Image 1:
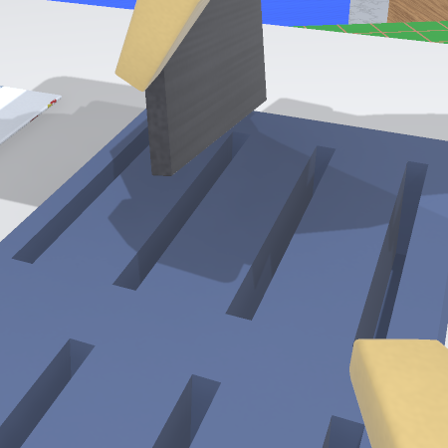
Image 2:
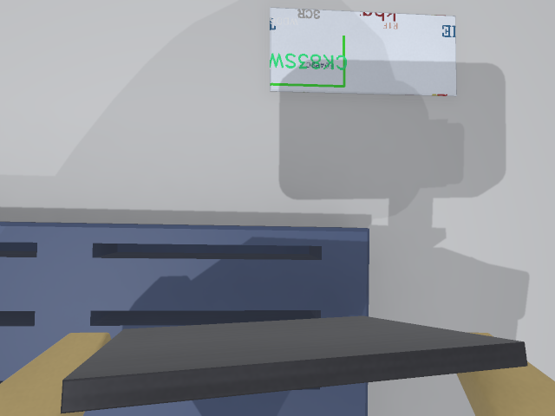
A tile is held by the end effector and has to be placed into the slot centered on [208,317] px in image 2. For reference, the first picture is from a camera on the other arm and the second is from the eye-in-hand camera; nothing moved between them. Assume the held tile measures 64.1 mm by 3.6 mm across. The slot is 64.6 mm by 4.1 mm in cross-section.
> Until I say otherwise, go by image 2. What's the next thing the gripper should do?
Swing the tile's rear end 9 degrees to the left and 9 degrees toward the bottom of the picture, pivoting on its leading end. Shift the tile 12 mm to the left and 1 mm toward the top of the picture. Then push it straight in.

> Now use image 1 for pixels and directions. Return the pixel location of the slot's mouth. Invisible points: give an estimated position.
(192, 197)

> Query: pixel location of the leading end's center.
(218, 131)

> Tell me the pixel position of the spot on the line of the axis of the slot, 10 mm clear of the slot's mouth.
(194, 149)

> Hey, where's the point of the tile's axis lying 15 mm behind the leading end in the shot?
(213, 57)

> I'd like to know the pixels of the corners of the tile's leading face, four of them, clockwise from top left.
(151, 175), (251, 100), (266, 100), (172, 176)

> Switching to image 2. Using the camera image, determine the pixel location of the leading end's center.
(252, 328)

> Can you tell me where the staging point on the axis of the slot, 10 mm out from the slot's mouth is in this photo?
(205, 327)

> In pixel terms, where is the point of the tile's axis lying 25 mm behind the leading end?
(275, 341)

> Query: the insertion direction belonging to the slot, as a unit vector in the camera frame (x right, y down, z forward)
[-0.09, 0.03, 1.00]

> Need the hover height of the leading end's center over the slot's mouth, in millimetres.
9

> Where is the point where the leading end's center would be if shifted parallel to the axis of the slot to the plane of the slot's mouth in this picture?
(251, 320)

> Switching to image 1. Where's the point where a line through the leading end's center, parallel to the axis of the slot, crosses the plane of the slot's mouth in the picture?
(217, 171)

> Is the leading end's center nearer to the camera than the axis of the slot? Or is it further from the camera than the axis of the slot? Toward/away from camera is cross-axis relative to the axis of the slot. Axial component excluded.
further

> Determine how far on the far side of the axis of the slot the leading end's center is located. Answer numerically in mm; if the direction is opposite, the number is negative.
11
